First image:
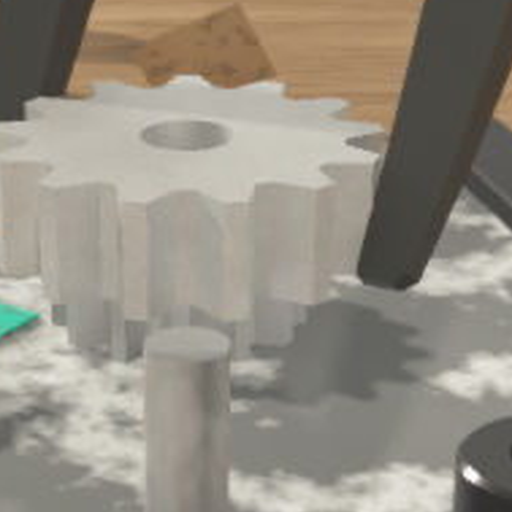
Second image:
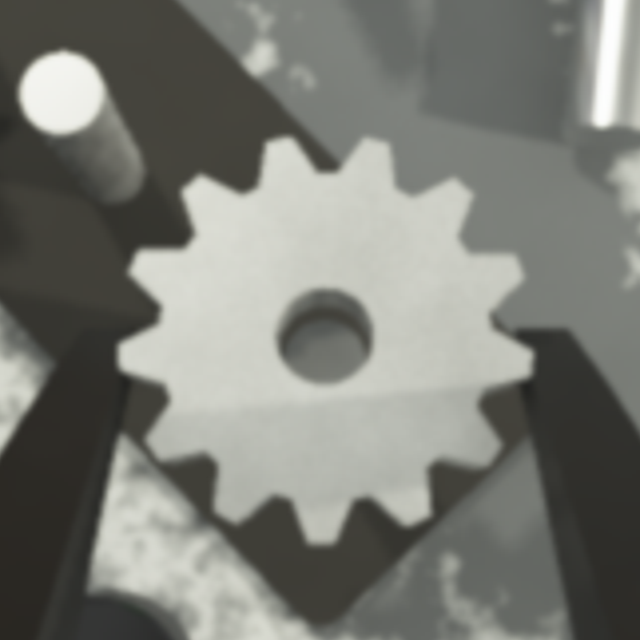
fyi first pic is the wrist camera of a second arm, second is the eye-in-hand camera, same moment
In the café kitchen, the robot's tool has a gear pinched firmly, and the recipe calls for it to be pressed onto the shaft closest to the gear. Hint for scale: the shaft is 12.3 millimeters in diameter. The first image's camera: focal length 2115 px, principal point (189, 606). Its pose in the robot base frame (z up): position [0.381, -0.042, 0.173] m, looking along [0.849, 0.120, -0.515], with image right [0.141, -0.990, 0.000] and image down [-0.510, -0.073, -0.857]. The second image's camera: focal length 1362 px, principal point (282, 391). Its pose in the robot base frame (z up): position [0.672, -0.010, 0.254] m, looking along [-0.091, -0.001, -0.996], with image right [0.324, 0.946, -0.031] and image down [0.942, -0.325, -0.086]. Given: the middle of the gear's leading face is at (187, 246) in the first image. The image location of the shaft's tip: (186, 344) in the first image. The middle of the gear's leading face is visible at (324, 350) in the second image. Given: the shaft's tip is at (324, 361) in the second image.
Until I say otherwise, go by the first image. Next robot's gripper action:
It's lined up and straight, so guide it straight on.
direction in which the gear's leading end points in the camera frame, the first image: [0.00, 0.86, 0.52]
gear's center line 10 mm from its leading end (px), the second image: (324, 341)
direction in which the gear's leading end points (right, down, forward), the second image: [0.03, 0.09, 1.00]
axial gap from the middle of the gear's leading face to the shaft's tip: 15 mm
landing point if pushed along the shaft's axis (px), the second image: (324, 361)
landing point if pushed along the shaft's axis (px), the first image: (187, 344)
